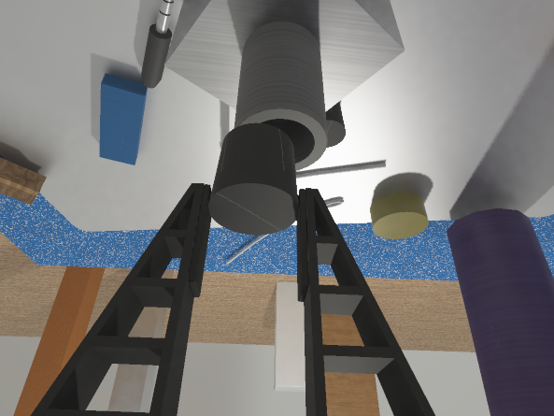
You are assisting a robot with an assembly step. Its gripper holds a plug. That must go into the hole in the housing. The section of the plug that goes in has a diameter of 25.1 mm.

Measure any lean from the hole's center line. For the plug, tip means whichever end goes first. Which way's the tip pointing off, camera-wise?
Away from the camera.
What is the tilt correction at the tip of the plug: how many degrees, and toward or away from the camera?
1.9° toward the camera
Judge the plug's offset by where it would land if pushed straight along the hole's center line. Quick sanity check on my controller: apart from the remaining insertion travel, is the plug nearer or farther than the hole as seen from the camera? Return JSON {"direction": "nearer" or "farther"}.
{"direction": "nearer"}
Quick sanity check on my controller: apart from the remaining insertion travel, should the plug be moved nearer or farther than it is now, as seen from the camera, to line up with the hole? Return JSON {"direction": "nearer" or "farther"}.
{"direction": "farther"}
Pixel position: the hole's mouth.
(280, 144)
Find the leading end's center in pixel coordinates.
(257, 150)
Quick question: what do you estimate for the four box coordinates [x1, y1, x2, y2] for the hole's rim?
[245, 118, 314, 165]
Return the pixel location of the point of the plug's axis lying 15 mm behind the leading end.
(255, 185)
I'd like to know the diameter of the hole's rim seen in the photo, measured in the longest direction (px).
69
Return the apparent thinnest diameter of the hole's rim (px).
47
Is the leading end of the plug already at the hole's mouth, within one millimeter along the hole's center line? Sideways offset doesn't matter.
No
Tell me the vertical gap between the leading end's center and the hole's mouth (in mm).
12.3
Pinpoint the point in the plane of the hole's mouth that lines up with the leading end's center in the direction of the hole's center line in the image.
(259, 123)
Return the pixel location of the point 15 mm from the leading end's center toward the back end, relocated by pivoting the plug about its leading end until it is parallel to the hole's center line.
(255, 186)
